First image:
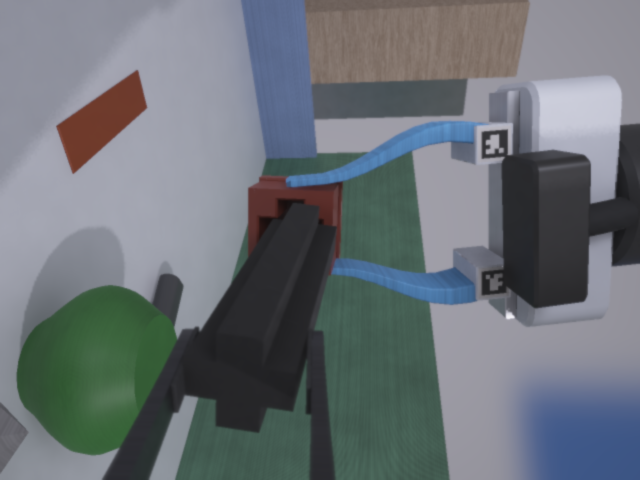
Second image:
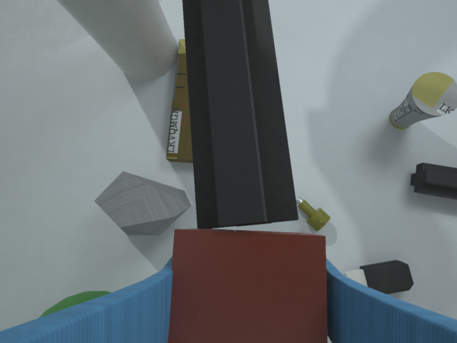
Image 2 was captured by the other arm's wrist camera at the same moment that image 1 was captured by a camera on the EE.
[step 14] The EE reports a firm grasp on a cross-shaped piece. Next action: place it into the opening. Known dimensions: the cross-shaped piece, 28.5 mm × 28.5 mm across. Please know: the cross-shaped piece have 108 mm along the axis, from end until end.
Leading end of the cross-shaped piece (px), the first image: [304, 234]
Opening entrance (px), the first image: [289, 232]
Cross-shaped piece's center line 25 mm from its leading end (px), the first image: [294, 256]
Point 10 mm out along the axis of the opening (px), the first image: [285, 237]
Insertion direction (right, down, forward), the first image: [0.11, -0.23, 0.97]
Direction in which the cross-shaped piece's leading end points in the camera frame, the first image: [0.12, -0.36, 0.93]
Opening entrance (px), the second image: [251, 231]
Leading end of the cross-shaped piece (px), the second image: [249, 224]
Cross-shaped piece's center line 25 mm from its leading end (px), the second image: [240, 144]
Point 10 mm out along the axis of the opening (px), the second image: [252, 199]
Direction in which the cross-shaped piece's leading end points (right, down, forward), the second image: [0.09, 0.97, -0.21]
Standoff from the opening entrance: 2.1 mm
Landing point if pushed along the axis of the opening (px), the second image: [249, 231]
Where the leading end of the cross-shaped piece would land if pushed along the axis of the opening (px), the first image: [304, 233]

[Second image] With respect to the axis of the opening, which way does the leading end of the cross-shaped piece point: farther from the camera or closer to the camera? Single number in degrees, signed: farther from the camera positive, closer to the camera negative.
-1

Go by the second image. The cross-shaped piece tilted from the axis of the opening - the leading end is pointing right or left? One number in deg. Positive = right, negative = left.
+8

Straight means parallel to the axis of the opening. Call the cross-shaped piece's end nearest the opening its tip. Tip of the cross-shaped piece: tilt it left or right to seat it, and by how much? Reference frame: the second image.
Left by 8°

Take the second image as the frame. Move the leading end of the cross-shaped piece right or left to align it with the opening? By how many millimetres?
0.8 mm right

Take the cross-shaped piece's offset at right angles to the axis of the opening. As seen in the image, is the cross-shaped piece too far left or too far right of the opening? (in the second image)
Too far left

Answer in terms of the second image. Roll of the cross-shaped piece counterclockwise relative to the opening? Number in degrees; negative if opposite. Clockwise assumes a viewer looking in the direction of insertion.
-4

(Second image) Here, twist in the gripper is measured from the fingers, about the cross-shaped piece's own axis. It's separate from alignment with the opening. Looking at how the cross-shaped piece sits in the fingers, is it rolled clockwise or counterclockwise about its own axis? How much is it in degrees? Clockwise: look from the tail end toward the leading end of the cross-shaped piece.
4 deg clockwise

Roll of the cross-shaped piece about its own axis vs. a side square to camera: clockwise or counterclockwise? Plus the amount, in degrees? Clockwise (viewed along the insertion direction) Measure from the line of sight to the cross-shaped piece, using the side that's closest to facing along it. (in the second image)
8 deg clockwise

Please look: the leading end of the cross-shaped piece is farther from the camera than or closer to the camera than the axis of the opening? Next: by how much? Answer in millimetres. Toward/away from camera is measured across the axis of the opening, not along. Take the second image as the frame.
6.7 mm closer

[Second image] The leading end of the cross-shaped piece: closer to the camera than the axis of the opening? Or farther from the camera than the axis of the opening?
Closer

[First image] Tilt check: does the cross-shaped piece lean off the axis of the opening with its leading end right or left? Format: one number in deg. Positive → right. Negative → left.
+1
